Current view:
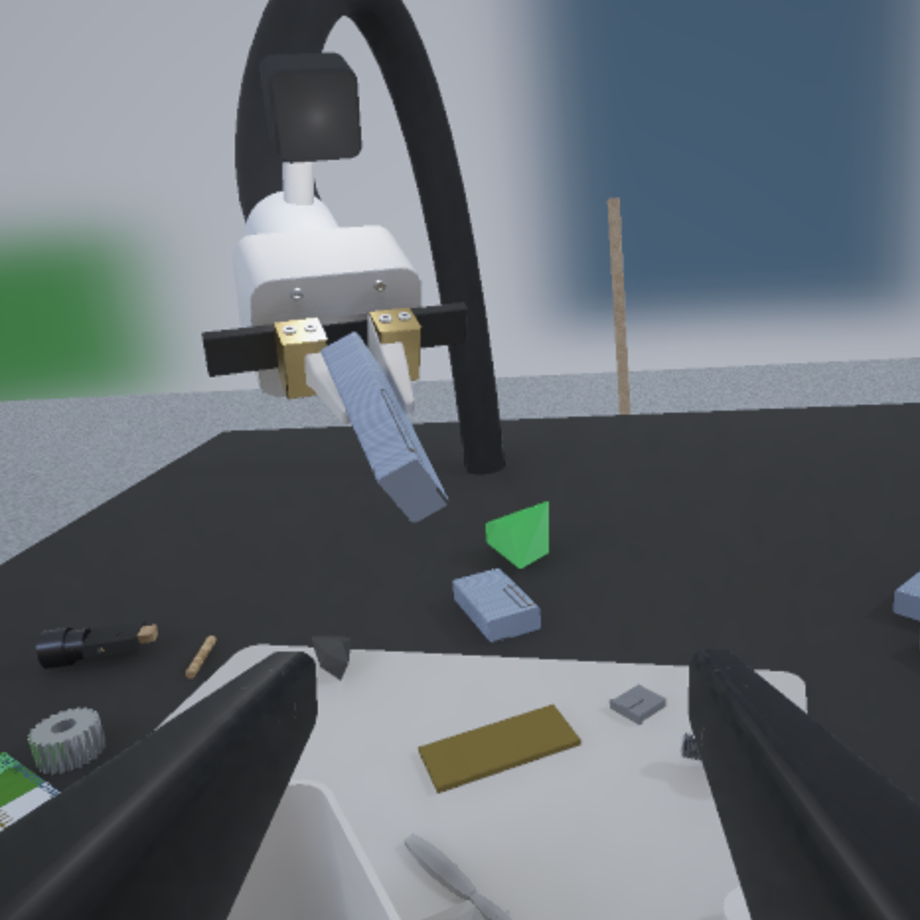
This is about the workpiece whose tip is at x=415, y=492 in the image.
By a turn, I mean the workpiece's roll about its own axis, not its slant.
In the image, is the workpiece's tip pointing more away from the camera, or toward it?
Toward
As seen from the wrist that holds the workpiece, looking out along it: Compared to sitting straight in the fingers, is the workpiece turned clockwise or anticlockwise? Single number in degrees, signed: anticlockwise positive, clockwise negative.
-27
